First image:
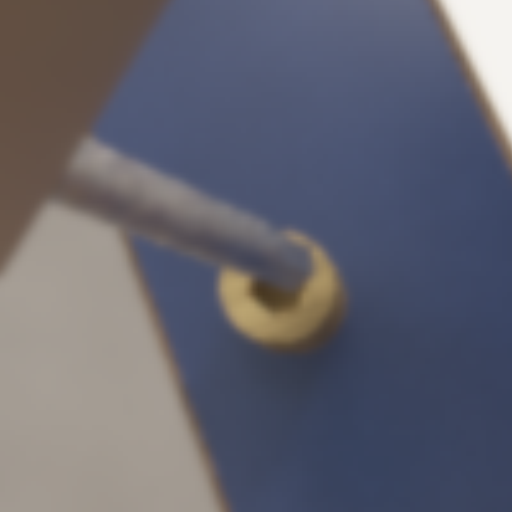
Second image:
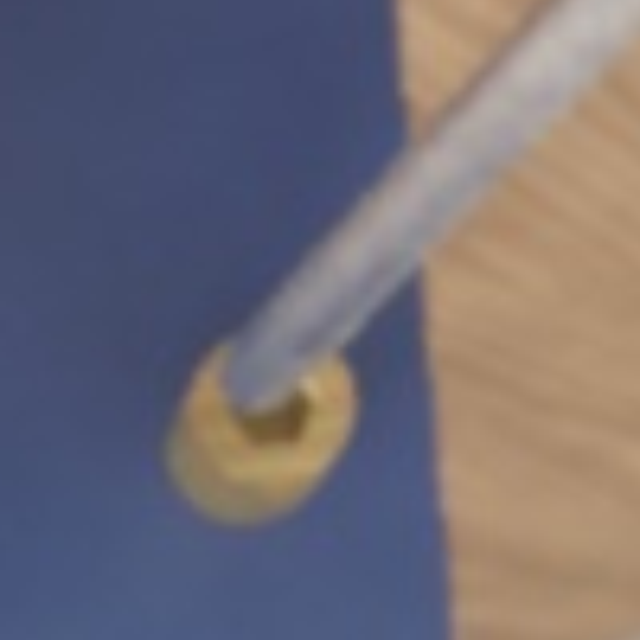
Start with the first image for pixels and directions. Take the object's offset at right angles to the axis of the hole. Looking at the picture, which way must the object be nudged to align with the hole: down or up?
Down
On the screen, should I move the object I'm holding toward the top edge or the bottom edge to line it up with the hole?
bottom
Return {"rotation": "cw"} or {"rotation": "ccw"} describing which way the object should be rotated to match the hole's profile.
{"rotation": "cw"}
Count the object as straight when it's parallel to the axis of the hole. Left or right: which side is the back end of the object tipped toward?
Left
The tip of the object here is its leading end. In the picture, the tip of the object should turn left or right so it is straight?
left
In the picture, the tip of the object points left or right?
right
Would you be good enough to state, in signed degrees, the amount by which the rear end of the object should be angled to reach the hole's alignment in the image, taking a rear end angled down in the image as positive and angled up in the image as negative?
-3°
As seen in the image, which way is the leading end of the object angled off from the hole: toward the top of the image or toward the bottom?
top
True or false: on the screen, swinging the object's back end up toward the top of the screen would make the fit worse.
False
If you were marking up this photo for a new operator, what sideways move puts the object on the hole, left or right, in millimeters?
Left, 3 mm
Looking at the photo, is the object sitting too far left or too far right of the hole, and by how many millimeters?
Too far right, 3 mm
